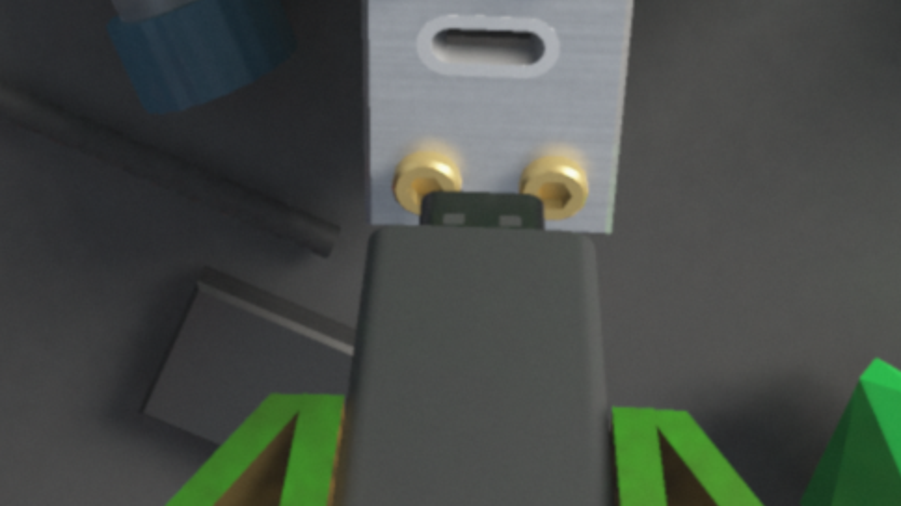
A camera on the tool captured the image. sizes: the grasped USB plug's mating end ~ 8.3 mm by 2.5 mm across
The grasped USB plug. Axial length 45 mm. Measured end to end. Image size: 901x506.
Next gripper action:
It's lined up and straight, so guide it straight in.
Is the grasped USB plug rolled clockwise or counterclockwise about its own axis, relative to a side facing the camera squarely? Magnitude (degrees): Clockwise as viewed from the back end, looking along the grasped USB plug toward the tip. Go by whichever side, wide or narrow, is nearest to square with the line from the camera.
Clockwise, 0.3 degrees
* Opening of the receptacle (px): (488, 46)
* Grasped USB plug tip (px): (482, 204)
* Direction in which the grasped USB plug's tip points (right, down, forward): [0.03, -0.53, 0.85]
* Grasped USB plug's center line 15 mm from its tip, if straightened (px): (476, 359)
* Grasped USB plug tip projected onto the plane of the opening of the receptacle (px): (488, 47)
